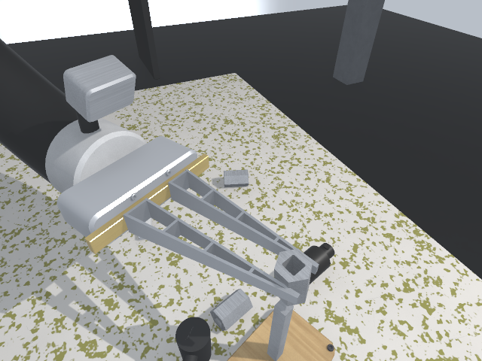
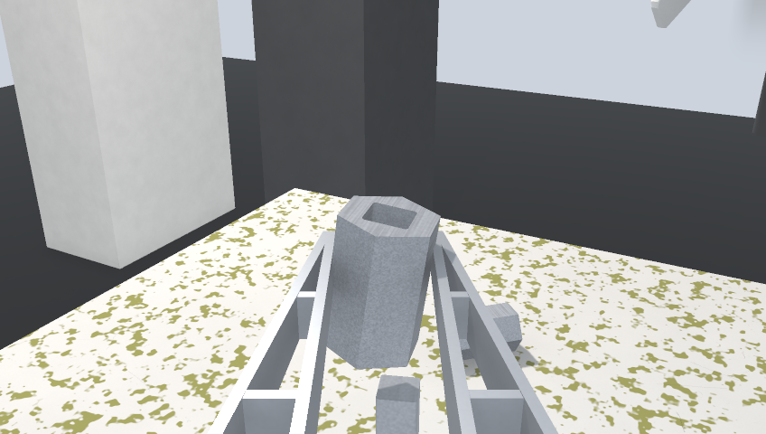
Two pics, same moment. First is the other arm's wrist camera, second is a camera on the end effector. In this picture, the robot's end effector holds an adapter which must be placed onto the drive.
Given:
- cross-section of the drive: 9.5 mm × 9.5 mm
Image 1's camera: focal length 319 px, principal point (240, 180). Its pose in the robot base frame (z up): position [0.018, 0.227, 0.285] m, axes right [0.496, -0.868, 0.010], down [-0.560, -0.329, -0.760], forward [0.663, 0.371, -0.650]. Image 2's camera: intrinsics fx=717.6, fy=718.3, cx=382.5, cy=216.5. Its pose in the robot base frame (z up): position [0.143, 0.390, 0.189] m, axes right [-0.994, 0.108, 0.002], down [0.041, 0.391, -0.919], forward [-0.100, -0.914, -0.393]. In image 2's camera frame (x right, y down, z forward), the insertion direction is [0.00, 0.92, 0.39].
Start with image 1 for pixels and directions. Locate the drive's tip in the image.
(284, 306)
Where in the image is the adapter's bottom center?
(291, 289)
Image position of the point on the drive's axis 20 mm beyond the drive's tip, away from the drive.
(287, 289)
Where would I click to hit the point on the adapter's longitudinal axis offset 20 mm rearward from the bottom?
(292, 275)
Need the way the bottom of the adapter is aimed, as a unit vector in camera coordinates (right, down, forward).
[0.08, 0.69, 0.72]
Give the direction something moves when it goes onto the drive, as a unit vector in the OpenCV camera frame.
[-0.01, 0.76, 0.65]
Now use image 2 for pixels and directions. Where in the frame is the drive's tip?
(398, 388)
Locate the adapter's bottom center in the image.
(370, 342)
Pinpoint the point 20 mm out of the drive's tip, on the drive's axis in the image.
(399, 313)
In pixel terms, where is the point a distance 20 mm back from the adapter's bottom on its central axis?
(382, 265)
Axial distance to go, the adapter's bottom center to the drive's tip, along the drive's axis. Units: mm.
12.0 mm
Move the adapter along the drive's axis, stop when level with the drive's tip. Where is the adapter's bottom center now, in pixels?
(371, 386)
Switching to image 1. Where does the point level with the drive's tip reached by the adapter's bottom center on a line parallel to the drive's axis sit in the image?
(289, 299)
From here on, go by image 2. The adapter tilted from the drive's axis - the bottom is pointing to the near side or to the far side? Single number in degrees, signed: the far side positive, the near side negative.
1
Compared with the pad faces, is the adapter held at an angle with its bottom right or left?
Left
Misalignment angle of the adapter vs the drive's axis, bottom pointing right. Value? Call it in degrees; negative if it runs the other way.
-8
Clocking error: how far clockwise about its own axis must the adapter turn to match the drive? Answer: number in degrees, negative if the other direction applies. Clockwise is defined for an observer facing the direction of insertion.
-7
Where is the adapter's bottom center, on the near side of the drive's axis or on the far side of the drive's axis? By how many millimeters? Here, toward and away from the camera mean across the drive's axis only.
0.7 mm to the far side
